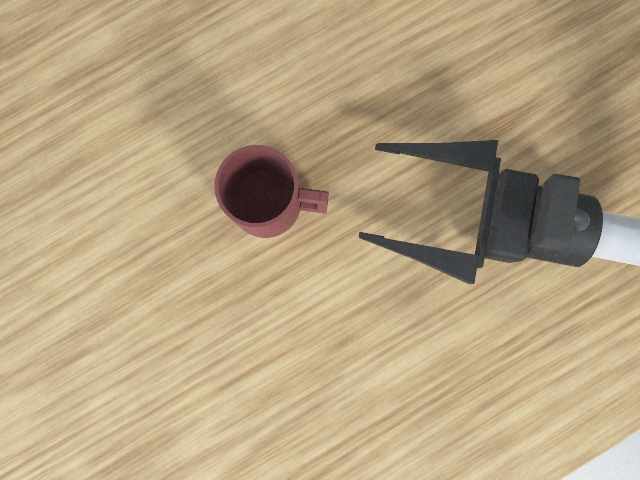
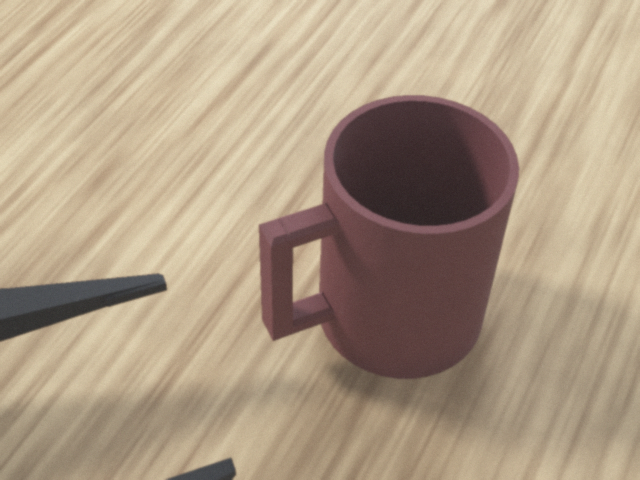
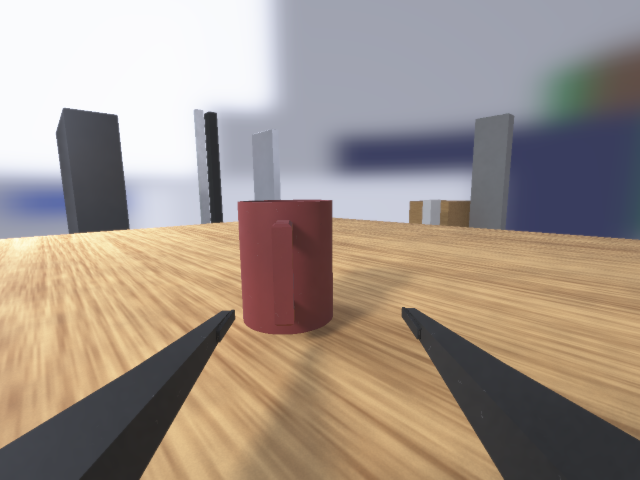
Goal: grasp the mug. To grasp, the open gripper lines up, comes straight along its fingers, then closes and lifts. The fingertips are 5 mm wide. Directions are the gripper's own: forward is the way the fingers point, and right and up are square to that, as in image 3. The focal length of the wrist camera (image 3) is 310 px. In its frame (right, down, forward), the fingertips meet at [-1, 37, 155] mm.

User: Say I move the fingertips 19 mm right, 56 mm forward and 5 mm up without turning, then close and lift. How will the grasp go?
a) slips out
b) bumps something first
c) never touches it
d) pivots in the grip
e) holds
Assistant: b

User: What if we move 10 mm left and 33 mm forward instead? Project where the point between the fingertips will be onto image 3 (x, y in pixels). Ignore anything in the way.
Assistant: [301, 292]

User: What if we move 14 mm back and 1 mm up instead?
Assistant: [318, 323]

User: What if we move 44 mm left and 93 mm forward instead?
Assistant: [263, 268]

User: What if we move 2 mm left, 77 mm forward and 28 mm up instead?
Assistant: [315, 236]

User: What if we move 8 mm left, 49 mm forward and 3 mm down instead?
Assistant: [305, 288]

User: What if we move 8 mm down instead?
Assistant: [318, 328]

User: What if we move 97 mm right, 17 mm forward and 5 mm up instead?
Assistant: [493, 290]

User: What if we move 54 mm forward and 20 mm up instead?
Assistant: [318, 253]
